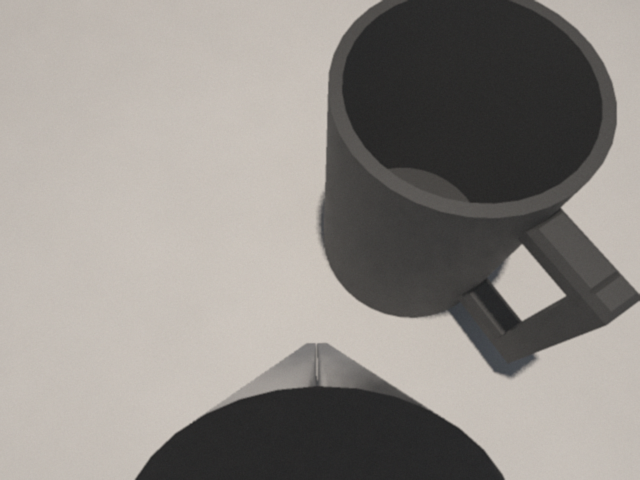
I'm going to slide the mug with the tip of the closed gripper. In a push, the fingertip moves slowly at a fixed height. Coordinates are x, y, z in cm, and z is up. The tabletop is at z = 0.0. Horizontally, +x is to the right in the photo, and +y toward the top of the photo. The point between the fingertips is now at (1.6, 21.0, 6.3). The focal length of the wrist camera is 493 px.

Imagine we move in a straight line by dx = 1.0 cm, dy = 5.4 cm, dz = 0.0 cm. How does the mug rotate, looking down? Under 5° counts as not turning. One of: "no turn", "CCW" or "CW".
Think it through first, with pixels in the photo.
The push goes from (316, 353) to (348, 176).
In the photo, it goes mostly up.
The center of mass is at (437, 204). Projected to the push's height, it's at (451, 176).
The push's line passes left of the center of mass.
Pushing up, left of the center of mass, turns it clockwise.
Answer: CW

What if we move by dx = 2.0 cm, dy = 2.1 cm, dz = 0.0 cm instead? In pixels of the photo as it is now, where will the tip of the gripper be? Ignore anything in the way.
(386, 277)

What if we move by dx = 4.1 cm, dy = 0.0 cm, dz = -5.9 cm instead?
(426, 377)

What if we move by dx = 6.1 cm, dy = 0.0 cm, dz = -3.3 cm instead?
(501, 369)

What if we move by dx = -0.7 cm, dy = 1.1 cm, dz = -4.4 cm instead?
(297, 341)
